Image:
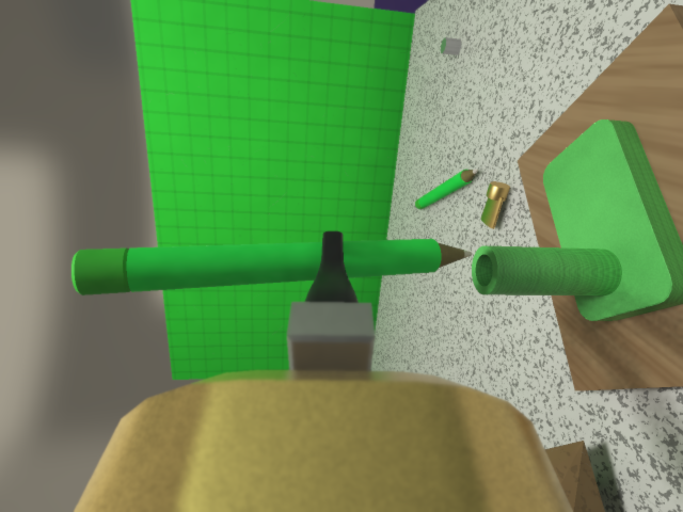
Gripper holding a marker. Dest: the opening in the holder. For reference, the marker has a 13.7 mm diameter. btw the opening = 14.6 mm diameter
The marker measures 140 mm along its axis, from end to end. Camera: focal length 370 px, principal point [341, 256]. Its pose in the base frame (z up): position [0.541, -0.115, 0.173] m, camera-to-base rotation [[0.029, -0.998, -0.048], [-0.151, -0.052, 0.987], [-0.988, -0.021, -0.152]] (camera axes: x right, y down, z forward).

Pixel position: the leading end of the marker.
[471, 253]
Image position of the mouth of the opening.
[483, 270]
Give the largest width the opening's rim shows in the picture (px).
32
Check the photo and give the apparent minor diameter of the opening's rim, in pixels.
17
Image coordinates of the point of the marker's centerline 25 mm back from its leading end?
[418, 256]
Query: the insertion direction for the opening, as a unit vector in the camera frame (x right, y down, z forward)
[0.99, 0.02, 0.15]
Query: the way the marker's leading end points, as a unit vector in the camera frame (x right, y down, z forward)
[0.95, -0.04, 0.32]
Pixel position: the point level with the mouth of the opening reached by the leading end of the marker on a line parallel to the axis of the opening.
[496, 254]
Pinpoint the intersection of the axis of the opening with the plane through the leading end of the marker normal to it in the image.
[459, 269]
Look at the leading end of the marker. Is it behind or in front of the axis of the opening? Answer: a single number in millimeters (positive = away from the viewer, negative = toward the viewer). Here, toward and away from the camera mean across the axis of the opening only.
-10
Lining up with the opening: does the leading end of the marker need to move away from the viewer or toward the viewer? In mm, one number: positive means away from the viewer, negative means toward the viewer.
10
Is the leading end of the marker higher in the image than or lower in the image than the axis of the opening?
higher
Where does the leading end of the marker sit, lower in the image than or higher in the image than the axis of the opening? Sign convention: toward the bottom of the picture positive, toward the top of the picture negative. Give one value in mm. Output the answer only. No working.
-7
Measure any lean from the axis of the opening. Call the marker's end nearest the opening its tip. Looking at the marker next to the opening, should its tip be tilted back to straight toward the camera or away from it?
Its tip should be tilted back toward the camera.
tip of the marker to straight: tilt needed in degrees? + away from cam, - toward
-10°
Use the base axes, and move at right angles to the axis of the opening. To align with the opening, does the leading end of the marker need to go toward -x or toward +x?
-x
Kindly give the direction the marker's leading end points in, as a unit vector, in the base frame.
[0.05, 0.18, -0.98]
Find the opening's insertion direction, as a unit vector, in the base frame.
[0.00, 0.00, -1.00]
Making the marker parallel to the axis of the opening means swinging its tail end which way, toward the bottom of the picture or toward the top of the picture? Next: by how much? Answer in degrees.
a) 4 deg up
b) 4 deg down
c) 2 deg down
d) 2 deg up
a
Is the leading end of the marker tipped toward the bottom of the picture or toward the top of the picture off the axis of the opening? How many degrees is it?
4 deg up
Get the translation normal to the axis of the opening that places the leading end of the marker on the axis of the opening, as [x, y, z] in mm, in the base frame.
[-7.7, 9.7, 0.0]
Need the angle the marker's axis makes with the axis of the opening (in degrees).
11
